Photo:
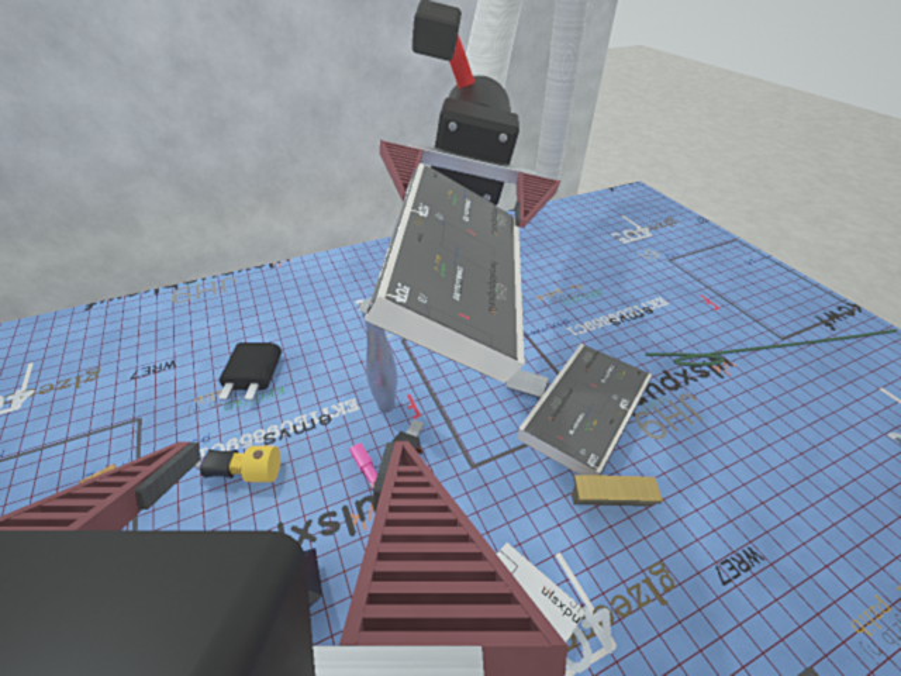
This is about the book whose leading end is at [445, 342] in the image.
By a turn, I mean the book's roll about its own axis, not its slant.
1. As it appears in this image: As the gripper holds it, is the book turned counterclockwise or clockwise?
clockwise
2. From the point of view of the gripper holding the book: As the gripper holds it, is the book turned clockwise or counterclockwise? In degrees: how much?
counterclockwise, 19 degrees
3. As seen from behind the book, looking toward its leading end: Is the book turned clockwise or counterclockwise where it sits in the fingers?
counterclockwise
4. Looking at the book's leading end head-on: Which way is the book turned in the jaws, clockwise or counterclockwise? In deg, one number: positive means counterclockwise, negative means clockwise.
-19
